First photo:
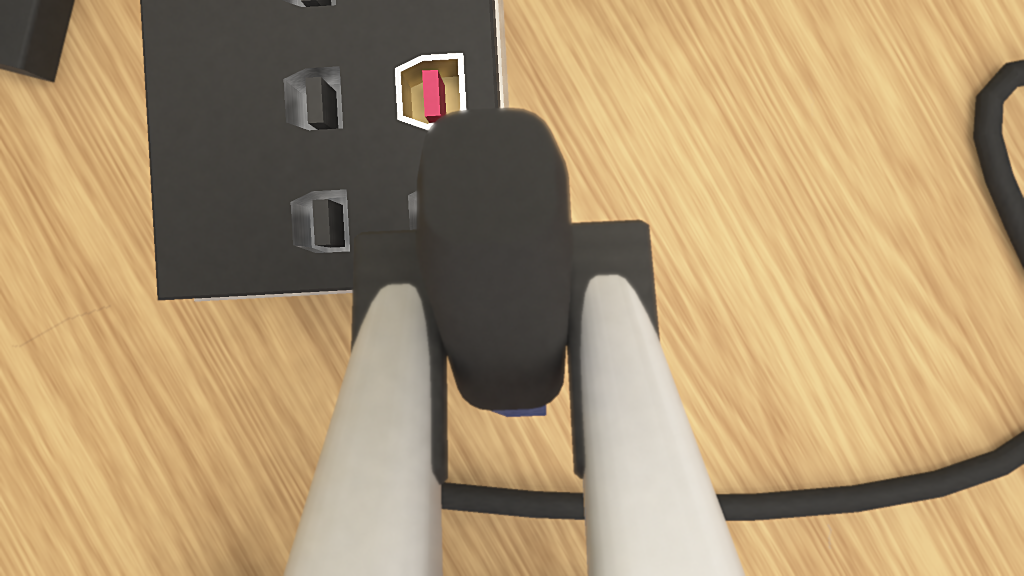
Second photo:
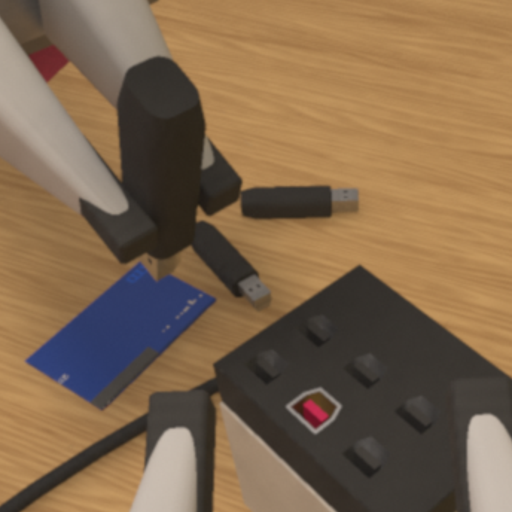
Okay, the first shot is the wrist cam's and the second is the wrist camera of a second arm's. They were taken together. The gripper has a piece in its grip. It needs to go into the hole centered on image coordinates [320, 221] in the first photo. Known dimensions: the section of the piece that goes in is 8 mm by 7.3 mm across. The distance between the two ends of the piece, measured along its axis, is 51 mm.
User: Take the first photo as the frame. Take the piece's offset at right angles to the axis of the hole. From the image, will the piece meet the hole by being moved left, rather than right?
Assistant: Yes
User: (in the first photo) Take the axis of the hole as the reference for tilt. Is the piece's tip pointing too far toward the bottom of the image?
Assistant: Yes
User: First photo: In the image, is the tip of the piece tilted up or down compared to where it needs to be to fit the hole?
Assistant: down
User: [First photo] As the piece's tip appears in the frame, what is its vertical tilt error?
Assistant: Tip tilted down
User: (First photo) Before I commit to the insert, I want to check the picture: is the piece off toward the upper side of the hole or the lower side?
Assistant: It's off toward the lower side in the picture.
